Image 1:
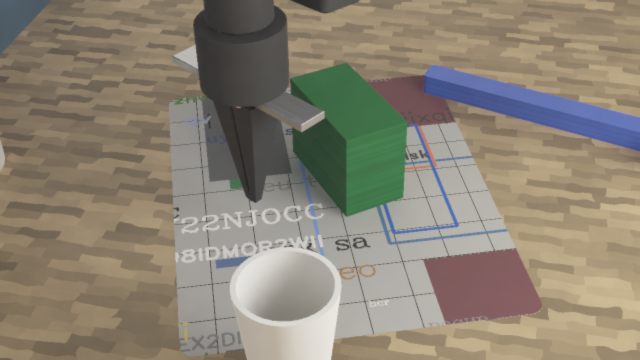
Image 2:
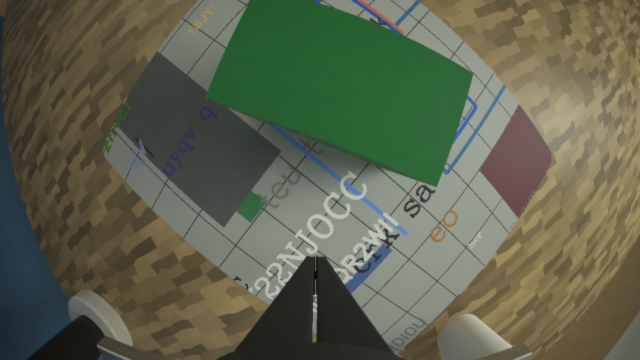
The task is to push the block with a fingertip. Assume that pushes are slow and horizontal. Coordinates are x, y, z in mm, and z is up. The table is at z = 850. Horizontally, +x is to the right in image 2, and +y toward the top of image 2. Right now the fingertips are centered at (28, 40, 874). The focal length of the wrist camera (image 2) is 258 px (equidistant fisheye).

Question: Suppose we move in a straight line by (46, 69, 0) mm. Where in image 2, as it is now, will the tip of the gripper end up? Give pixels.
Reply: (397, 144)

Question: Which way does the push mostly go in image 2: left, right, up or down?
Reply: up

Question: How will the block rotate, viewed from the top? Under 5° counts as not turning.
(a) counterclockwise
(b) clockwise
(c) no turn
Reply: a
